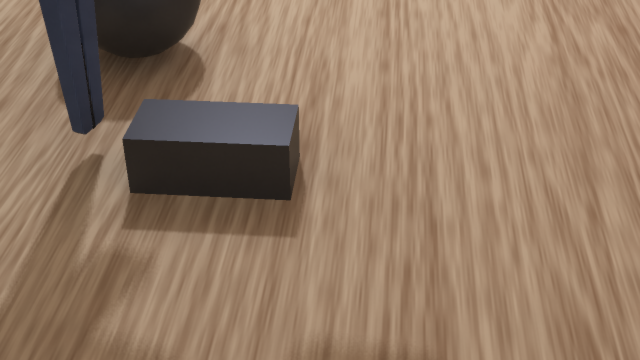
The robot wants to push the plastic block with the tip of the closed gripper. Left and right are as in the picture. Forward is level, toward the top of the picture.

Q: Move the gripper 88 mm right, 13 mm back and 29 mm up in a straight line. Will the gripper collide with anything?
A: Yes.
